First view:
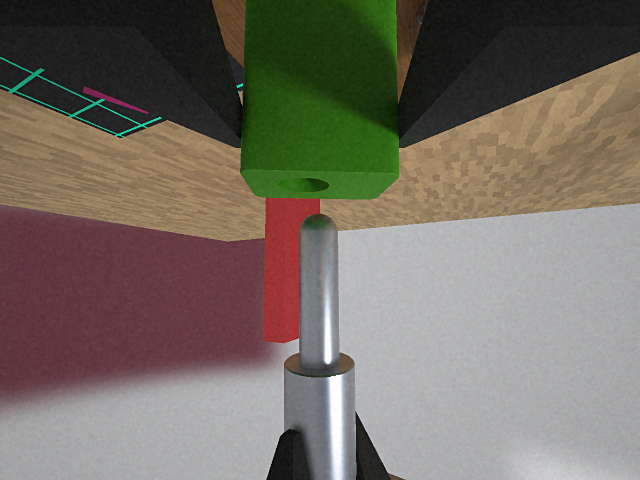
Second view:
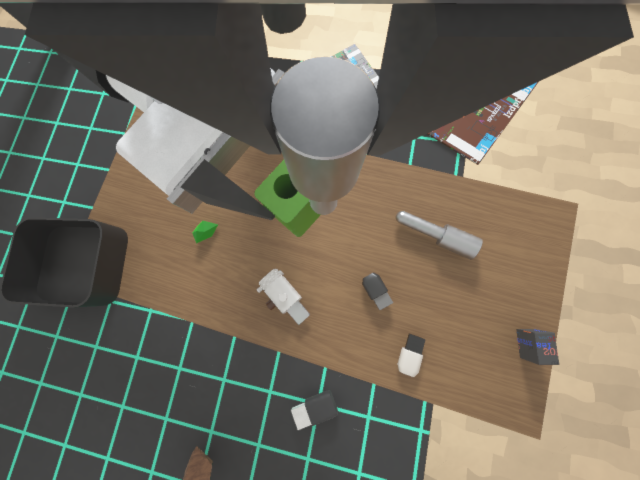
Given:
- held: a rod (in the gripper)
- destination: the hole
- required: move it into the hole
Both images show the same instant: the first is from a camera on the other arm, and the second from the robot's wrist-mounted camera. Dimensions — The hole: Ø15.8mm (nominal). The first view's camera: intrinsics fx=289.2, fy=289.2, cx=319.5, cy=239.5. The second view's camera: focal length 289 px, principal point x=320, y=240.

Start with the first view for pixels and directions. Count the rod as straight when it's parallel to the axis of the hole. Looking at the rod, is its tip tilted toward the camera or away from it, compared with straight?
toward
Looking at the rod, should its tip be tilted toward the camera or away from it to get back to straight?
away
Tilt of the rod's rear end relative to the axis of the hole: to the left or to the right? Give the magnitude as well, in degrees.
right, 0.8 deg
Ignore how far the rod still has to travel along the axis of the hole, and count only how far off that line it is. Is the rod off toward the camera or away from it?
away
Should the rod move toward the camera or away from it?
toward
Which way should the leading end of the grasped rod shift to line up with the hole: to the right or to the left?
left
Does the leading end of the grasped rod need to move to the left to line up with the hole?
yes
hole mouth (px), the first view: x=303, y=185
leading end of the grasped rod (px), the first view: x=318, y=213
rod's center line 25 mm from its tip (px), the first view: x=318, y=277
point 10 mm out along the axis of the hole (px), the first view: x=303, y=217
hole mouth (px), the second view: x=286, y=186
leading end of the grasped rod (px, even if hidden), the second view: x=323, y=204
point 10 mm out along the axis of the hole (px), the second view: x=283, y=180
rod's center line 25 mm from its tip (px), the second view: x=323, y=192
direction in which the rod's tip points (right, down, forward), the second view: [0.01, 0.12, 0.99]
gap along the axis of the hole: 4.0 mm
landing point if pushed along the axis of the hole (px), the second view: x=323, y=206
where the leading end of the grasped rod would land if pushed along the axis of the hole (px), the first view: x=318, y=204
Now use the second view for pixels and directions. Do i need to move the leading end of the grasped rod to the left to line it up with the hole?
yes
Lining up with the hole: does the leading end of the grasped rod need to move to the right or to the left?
left
